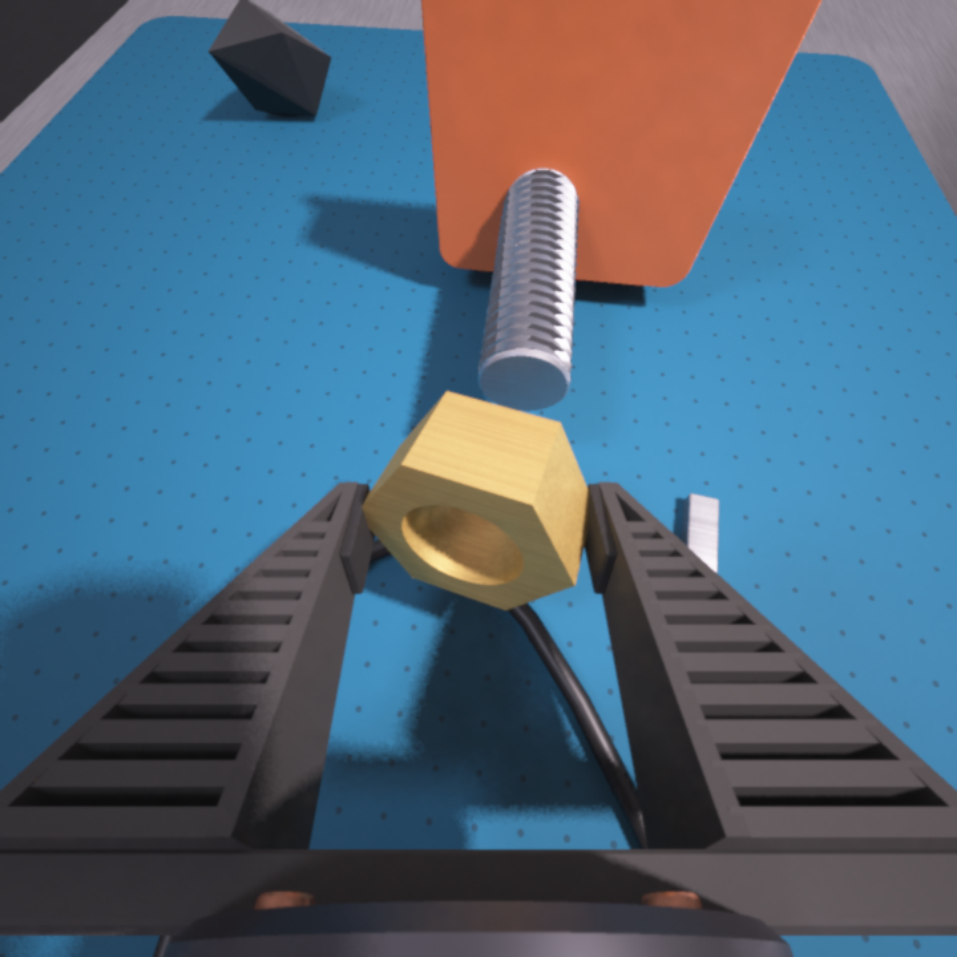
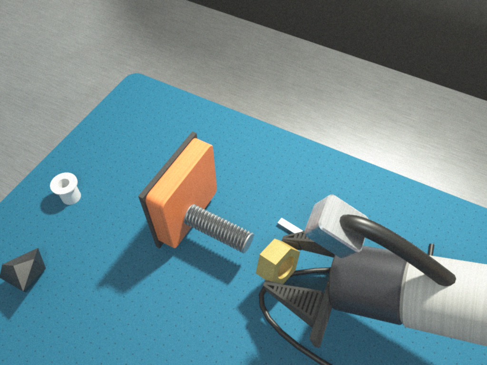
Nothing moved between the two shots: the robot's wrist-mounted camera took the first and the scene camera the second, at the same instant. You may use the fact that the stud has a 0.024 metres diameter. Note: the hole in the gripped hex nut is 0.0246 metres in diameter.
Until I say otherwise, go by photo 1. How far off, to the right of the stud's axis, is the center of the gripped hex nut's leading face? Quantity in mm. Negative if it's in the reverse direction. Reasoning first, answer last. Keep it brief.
Leading end at (493, 472), stud at (523, 385)
Gap along the axis ≈ 27.0 mm
Pushed straight on, it lands at (505, 374)
Its miss has a component of 18.3 px to the left
Scale that way ≈ 4.06 px/mm
Offset = 18.3 / 4.06 = 4.5 mm
So: -4.5

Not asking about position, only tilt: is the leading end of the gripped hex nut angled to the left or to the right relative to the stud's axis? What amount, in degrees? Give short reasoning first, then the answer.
Leading end at (493, 472)
20 mm back along its center line: (461, 546)
If it were straight, that would be at (482, 561)
The difference has a component of 21.6 px to the left
At about 5.13 px/mm, that's 21.6 / 5.13 = 4.2 mm
Its tail end leans asin(4.2 / 20) = 12° that way, so its leading end points to the right
So: 12° right

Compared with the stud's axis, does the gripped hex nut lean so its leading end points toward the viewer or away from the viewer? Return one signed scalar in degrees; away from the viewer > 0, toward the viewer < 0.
14

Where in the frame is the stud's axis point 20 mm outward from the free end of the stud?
(516, 454)

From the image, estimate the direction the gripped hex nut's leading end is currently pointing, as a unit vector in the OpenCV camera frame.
[0.32, -0.71, 0.62]

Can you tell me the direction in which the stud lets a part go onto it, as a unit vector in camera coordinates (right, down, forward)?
[0.12, -0.89, 0.45]

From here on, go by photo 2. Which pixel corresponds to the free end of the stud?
(248, 243)

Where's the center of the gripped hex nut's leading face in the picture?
(270, 257)

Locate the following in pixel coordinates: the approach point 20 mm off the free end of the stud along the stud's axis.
(265, 252)

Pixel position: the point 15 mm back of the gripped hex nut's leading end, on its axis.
(281, 264)

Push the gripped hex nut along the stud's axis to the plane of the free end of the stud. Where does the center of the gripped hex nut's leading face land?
(246, 245)

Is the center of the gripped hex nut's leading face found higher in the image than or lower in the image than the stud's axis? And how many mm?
2.7 mm lower

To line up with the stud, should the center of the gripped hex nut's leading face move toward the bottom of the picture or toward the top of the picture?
Up

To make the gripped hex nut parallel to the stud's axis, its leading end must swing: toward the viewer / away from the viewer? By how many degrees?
18° toward
